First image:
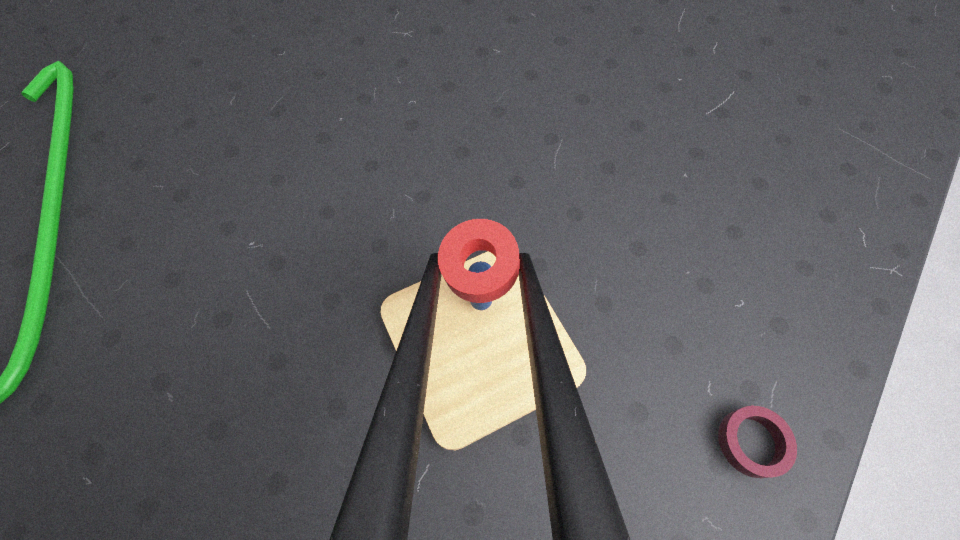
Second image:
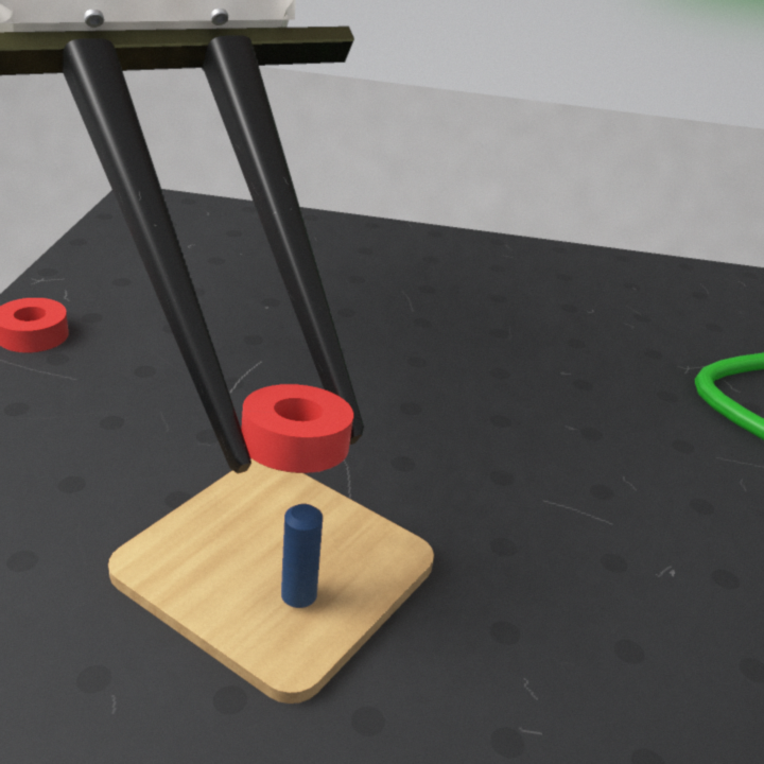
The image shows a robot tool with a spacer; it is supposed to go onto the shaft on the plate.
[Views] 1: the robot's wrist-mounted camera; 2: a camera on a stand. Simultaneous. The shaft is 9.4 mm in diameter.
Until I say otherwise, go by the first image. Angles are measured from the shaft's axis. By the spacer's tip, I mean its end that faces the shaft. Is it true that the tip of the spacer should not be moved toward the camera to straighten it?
No
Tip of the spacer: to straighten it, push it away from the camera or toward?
Toward
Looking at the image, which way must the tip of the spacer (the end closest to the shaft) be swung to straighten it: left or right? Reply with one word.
left
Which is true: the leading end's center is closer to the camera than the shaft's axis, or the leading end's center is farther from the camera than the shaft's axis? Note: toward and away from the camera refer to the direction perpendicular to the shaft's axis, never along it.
closer
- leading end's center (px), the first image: (481, 266)
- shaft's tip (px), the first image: (480, 270)
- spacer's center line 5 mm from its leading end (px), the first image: (479, 260)
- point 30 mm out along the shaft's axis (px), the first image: (479, 228)
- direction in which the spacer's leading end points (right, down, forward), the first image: [0.11, 0.35, 0.93]
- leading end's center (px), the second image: (295, 444)
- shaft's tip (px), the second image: (304, 512)
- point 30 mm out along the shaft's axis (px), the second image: (310, 410)
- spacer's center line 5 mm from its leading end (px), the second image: (296, 426)
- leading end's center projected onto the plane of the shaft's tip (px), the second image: (292, 496)
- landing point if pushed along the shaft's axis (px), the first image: (481, 286)
